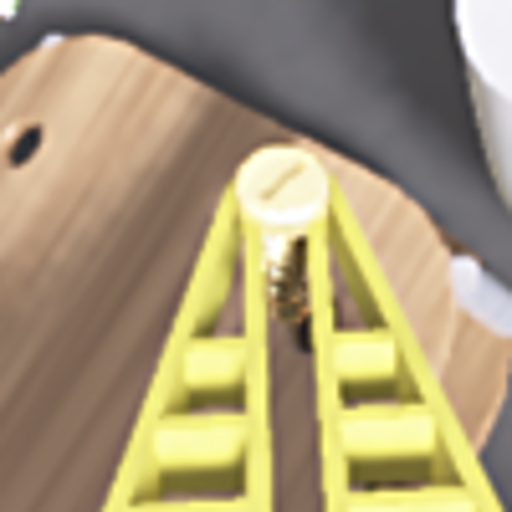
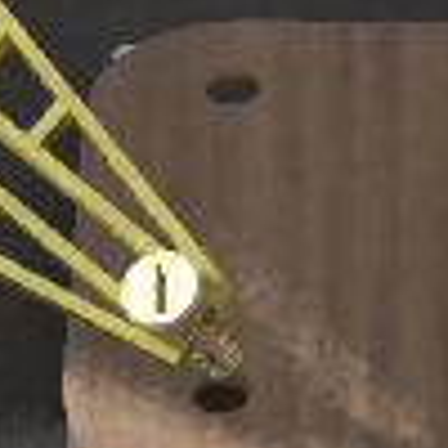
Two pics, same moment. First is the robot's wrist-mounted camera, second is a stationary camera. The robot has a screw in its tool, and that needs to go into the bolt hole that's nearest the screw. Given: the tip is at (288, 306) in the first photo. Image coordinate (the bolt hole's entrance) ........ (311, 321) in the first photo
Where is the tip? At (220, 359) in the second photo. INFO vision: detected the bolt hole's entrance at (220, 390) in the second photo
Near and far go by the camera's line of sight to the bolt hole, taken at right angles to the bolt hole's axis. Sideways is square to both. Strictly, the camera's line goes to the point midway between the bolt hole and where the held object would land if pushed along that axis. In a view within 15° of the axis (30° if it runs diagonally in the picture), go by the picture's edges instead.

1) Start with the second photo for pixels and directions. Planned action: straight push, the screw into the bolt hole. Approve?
No. Tilt the screw's tail end 17° to the right and 27° away from the viewer, pivoting on its tip. Then slide it straight in.

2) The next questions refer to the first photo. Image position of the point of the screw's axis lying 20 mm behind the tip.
(283, 198)

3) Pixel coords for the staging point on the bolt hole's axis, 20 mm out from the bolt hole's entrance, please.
(212, 256)

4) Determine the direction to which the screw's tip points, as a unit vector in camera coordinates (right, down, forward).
[0.00, 0.55, 0.83]

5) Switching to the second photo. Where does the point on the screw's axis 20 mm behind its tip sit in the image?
(168, 297)

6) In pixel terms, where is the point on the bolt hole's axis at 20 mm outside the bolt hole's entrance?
(220, 261)

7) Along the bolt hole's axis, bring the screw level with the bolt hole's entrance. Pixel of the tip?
(220, 391)

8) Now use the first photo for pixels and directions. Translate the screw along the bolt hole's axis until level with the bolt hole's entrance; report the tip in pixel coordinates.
(311, 321)

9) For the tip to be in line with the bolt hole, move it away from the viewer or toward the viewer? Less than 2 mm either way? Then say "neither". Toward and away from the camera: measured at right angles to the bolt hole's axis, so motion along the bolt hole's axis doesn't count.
neither

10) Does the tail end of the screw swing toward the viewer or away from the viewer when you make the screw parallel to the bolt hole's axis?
Away

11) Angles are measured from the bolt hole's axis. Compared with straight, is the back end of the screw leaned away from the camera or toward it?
Toward the camera
